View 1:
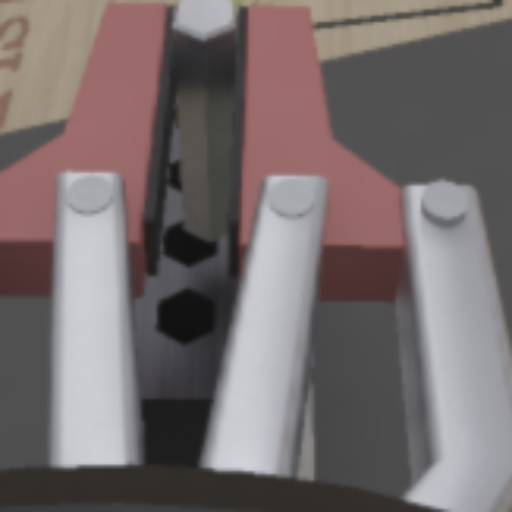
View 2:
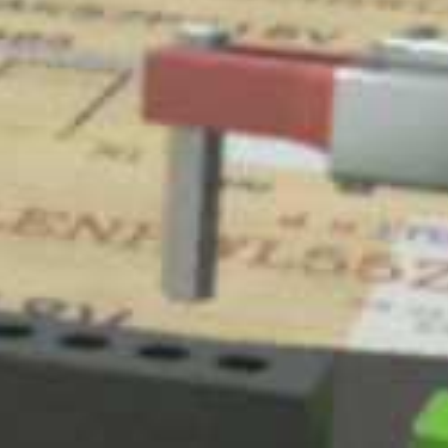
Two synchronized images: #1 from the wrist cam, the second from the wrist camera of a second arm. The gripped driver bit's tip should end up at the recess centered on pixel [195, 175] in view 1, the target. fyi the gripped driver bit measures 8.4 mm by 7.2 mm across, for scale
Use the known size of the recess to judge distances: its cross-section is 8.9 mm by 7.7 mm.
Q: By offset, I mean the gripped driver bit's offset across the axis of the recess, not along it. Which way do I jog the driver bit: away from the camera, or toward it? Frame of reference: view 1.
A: away

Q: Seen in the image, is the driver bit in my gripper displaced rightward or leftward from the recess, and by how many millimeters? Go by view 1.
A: Rightward, 2.2 mm
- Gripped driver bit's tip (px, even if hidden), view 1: (211, 219)
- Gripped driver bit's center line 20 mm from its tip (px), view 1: (208, 117)
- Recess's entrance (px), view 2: (85, 342)
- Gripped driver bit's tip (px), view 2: (187, 296)
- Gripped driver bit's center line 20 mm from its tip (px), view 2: (194, 158)
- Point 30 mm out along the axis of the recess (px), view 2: (91, 135)
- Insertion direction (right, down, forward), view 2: [-0.08, 0.91, 0.41]
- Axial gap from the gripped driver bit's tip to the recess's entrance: 8.0 mm
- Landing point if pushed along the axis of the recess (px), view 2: (184, 349)
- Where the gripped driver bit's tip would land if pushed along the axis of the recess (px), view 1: (212, 255)

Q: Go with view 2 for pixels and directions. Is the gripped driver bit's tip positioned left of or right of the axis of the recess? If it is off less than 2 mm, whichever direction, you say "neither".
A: Right

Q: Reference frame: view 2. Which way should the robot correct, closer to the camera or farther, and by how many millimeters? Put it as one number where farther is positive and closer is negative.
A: +1.0 mm

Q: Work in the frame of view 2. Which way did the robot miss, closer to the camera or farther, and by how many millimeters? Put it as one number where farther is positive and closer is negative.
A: -1.0 mm
